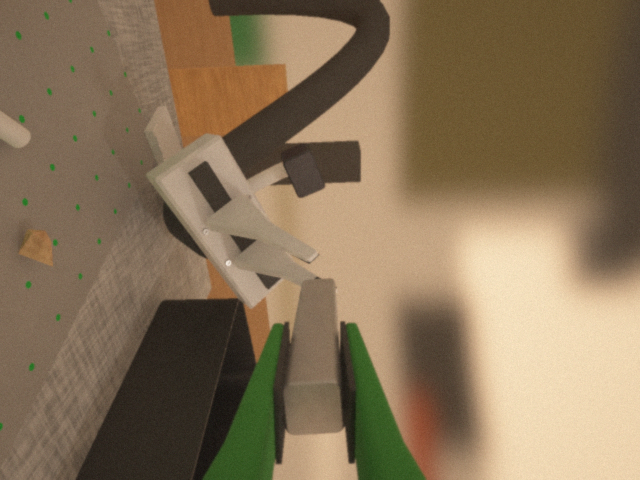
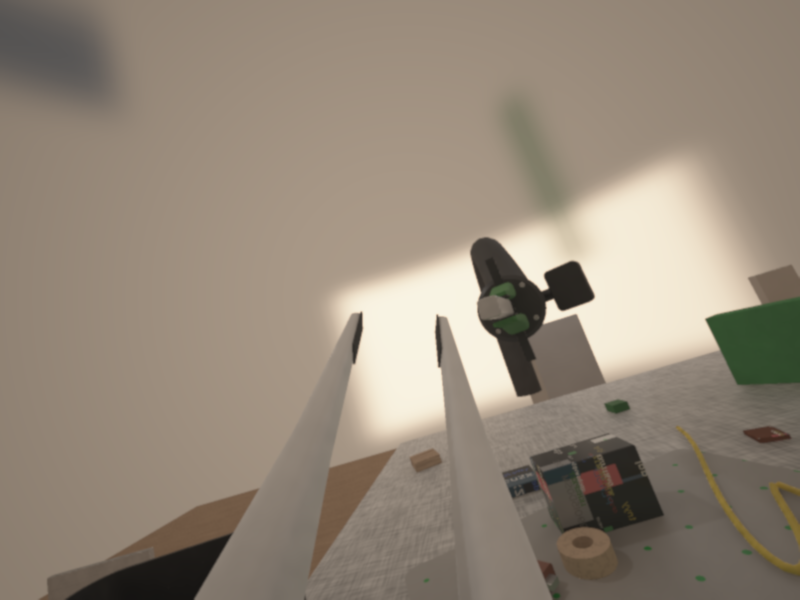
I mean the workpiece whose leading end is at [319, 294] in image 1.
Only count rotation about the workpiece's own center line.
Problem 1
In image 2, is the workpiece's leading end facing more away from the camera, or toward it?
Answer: toward
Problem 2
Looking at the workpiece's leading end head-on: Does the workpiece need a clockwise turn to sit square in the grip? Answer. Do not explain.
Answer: no
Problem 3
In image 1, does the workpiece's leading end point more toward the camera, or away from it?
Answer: away
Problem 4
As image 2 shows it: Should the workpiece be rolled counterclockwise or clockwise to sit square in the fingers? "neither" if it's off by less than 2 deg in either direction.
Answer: counterclockwise
